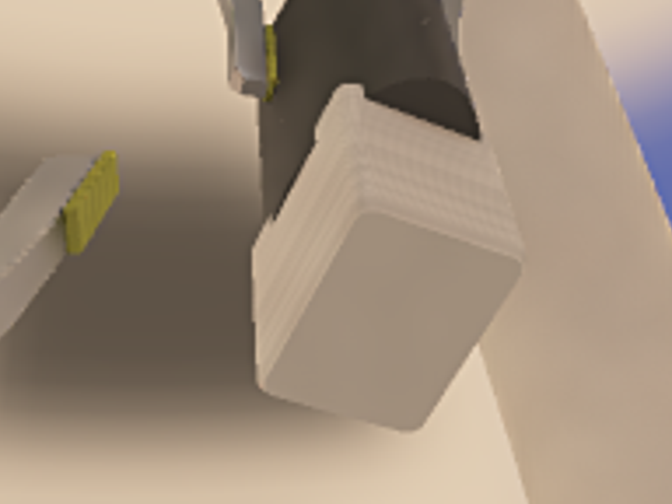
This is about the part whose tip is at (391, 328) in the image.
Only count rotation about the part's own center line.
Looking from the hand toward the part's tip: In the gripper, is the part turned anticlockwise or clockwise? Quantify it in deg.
10 deg anticlockwise
